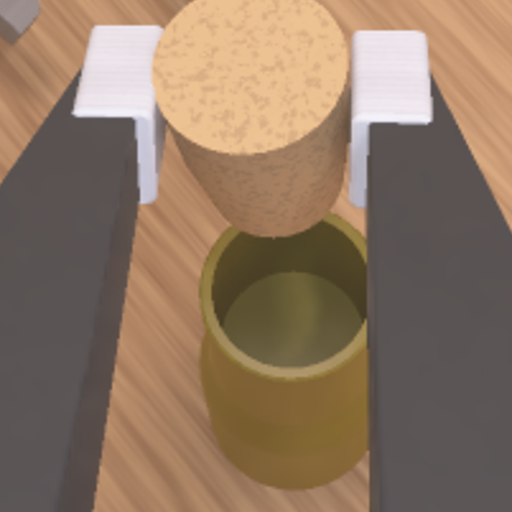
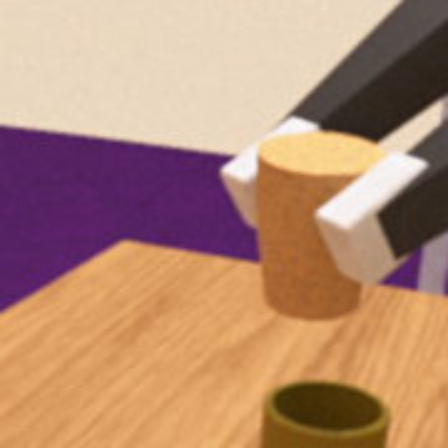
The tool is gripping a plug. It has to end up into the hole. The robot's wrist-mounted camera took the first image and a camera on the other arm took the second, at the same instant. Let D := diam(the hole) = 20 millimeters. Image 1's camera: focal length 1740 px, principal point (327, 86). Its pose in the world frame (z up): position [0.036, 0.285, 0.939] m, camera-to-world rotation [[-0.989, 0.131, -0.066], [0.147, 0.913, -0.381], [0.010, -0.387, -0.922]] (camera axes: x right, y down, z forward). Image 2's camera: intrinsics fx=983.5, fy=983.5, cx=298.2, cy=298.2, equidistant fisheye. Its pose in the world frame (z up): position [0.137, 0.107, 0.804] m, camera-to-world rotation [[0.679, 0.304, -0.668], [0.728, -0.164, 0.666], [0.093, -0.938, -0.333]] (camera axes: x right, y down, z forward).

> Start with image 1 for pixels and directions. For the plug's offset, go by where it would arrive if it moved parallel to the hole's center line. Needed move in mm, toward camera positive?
7.4 mm
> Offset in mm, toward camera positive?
-7.4 mm
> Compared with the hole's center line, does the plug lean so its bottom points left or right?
right
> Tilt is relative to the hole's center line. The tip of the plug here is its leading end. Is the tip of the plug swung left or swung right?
It's swung right.
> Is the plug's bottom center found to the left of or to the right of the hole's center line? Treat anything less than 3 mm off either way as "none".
none
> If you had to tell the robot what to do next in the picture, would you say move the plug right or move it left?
I'd say move it right.
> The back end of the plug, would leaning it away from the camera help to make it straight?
No
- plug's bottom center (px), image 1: (275, 174)
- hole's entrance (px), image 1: (291, 289)
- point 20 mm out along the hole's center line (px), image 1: (289, 241)
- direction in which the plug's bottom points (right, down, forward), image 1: [0.08, 0.48, 0.87]
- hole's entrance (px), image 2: (327, 405)
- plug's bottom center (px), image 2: (311, 298)
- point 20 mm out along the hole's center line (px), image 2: (339, 300)
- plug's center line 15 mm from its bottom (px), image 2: (317, 214)
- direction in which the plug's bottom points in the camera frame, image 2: [-0.06, 0.89, 0.46]
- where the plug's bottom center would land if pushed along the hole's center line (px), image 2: (299, 416)
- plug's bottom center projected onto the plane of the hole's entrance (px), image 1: (278, 233)
